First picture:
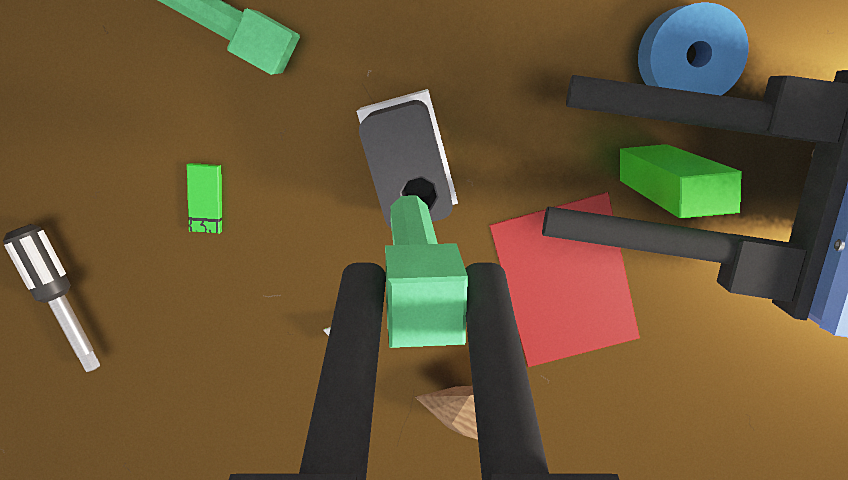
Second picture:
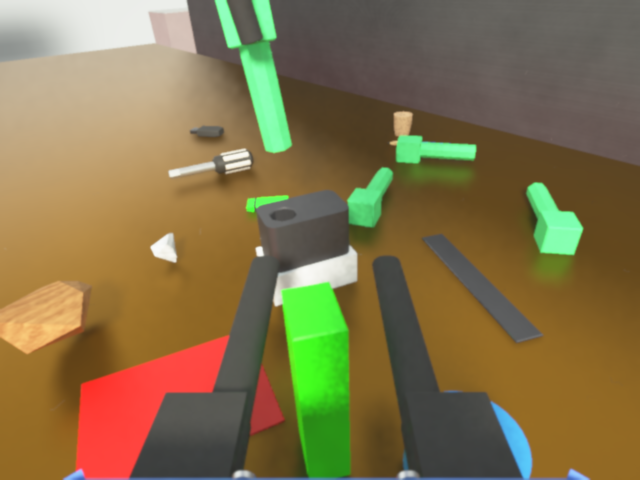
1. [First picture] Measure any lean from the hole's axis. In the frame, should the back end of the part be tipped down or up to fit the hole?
up
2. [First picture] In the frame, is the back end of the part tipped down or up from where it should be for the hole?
down
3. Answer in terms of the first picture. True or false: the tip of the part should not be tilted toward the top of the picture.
True
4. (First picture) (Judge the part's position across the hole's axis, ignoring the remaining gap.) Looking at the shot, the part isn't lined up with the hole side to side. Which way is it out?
Left
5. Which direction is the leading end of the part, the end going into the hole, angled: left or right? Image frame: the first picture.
left
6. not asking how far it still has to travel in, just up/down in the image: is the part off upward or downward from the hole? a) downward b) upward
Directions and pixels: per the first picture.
b
